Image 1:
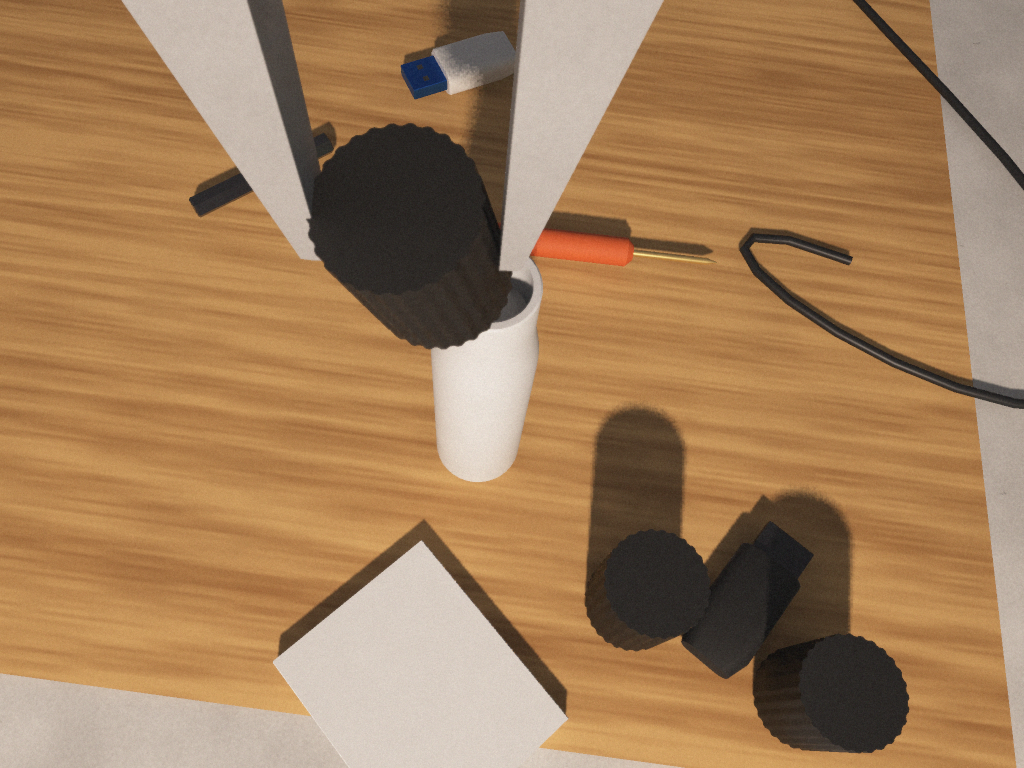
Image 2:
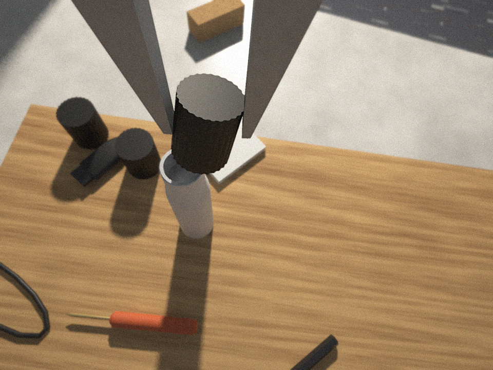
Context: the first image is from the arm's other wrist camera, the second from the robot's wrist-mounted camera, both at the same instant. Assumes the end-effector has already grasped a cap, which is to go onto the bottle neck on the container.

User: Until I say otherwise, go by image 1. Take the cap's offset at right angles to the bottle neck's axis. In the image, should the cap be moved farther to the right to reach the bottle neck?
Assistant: Yes
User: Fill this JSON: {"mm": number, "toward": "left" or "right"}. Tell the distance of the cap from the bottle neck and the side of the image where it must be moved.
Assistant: {"mm": 9, "toward": "right"}
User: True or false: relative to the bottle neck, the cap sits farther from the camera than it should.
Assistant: False
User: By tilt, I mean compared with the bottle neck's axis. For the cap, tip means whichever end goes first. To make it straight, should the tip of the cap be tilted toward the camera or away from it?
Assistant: The tip should be tilted 12° toward the camera.
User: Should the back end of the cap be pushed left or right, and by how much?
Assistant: Right, 11°
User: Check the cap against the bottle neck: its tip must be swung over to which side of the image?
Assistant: Left
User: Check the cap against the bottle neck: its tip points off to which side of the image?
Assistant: Right
